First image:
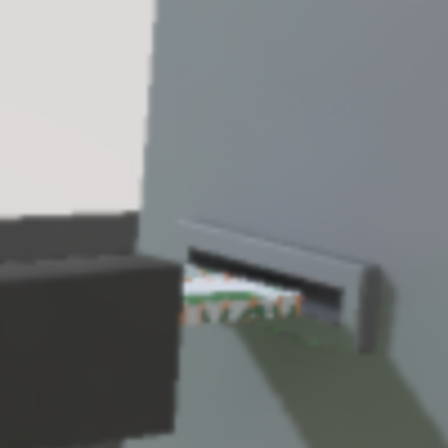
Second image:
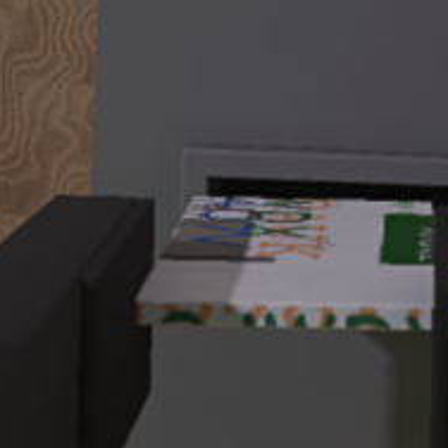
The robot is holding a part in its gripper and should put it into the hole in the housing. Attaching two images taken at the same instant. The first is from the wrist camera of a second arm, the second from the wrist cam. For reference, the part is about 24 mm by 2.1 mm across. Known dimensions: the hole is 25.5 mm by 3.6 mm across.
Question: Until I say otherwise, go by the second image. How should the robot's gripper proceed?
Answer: Move the part 1.6 mm right. Then guide it straight in.
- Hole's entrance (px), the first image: (262, 285)
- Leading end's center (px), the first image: (228, 285)
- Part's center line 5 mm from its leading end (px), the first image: (192, 288)
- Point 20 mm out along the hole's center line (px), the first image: (114, 296)
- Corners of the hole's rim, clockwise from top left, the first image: (189, 248), (342, 290), (339, 323), (186, 280)
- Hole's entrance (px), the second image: (331, 199)
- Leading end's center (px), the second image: (312, 209)
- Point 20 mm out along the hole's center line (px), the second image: (317, 257)
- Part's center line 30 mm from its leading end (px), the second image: (286, 307)
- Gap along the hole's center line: 3.3 mm
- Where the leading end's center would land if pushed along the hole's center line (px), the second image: (315, 200)
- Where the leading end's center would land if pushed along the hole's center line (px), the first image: (251, 283)
